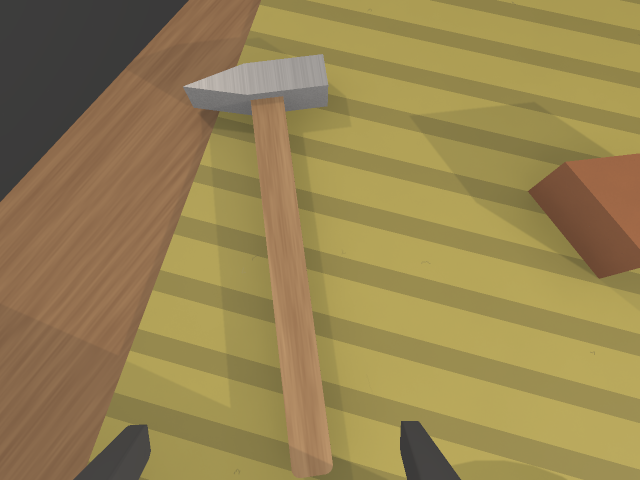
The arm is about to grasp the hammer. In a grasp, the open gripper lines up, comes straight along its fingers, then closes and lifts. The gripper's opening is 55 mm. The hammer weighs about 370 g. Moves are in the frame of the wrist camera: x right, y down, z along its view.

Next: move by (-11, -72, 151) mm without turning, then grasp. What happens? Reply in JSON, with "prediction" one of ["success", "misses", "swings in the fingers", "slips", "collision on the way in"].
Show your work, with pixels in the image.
Open fingertips: (236, 190) and (331, 189)
Their height above the table: 30 mm
Way in: clear.
Between the pads: nothing. They close 11 mm short of it.
Answer: {"prediction": "misses"}

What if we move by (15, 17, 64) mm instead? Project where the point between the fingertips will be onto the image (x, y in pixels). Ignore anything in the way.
(334, 400)

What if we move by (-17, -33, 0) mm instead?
(199, 286)
